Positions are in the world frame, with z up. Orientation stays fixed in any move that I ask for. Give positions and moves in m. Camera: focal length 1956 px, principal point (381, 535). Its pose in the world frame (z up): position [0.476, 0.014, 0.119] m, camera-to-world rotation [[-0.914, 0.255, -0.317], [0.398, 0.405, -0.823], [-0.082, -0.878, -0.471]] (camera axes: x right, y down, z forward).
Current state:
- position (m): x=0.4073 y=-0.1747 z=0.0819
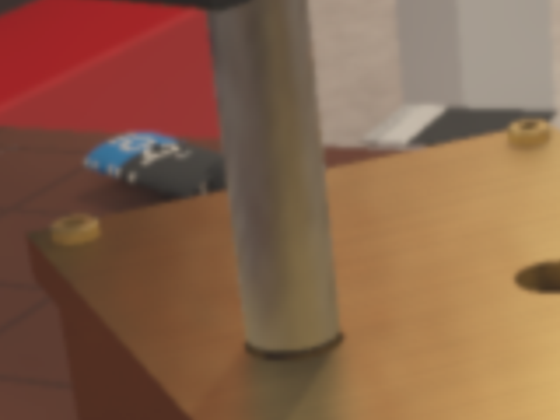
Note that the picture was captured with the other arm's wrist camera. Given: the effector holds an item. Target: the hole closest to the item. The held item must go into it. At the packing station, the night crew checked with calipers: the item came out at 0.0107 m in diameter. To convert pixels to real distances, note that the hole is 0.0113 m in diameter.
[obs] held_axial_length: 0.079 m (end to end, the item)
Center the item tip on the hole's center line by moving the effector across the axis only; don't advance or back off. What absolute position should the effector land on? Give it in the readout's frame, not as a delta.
x=0.4073 y=-0.1747 z=0.0819
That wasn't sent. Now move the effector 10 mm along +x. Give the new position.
x=0.4173 y=-0.1747 z=0.0819
